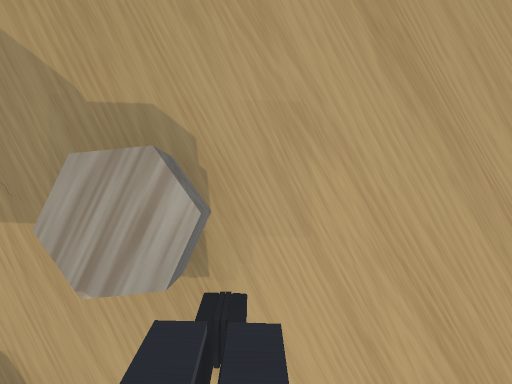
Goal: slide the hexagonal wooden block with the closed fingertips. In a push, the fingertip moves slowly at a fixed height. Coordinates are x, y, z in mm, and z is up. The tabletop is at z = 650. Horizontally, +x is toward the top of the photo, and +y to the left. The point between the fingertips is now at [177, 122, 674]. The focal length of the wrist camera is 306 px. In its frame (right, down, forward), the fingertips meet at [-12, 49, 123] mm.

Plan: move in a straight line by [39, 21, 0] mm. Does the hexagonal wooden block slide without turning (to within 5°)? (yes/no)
no

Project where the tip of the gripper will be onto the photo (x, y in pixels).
[174, 215]

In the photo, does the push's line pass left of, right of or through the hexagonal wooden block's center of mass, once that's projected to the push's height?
Right of it
